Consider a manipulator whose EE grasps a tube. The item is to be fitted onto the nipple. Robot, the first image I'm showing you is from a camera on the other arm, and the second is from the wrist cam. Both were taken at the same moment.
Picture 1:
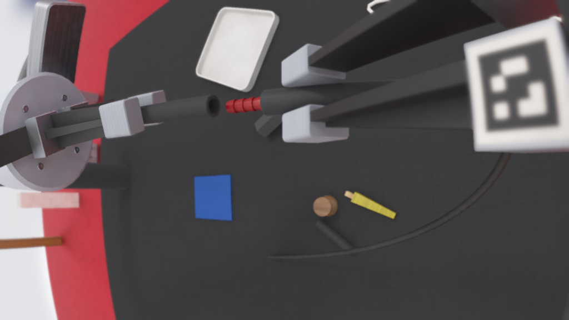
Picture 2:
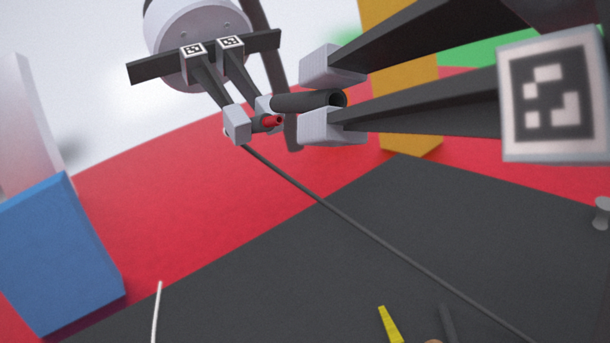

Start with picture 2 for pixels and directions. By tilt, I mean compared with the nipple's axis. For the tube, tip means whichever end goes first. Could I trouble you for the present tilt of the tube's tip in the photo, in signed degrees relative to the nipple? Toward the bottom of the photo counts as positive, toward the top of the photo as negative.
-6°
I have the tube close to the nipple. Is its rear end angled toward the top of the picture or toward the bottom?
Bottom
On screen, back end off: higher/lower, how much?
Lower, 6°
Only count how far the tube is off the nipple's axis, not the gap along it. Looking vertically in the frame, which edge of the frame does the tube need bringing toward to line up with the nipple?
The bottom edge
